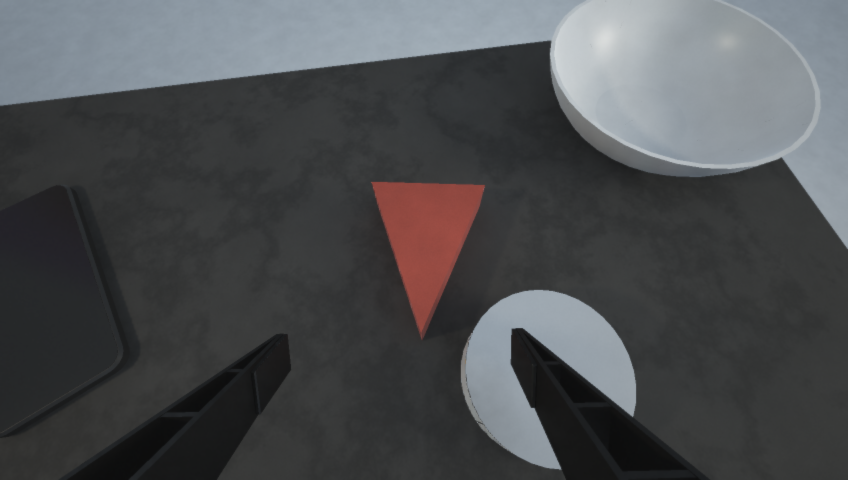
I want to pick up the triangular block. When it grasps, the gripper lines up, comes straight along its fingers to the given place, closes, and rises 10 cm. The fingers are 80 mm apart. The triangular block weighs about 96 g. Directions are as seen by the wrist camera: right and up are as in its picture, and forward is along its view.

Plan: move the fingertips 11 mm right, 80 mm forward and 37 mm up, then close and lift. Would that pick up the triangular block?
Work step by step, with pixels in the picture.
Open fingertips: (360, 245) and (495, 242)
Their height above the table: 36 mm
Way in: clear.
Between the pads: nothing. They close 4 mm short of it.
Answer: No.
